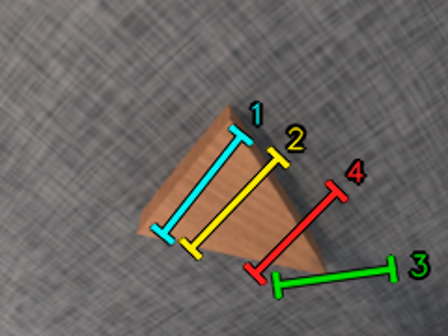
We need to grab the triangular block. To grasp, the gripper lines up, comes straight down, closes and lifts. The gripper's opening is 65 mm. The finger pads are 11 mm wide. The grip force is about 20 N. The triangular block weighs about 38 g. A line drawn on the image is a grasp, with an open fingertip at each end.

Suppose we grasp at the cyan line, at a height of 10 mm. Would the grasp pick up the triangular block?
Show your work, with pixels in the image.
Open fingertips: (162, 234) and (241, 135)
Way in: a finger hits the triangular block at (234, 134).
Answer: No
